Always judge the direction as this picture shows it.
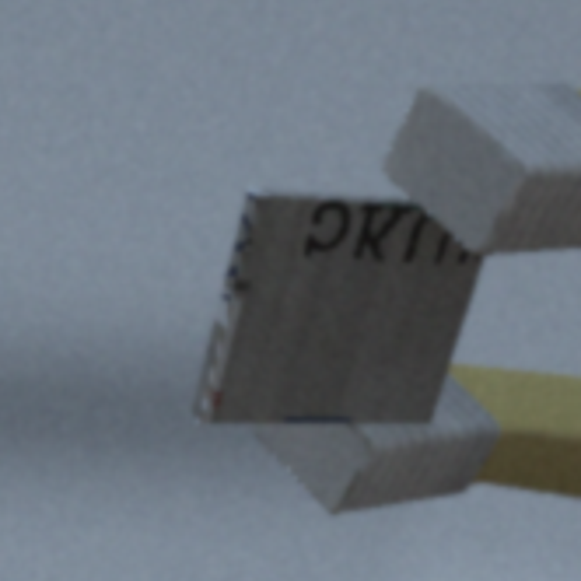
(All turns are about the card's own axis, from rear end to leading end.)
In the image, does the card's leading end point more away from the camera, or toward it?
toward
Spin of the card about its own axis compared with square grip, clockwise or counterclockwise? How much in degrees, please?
counterclockwise, 15°
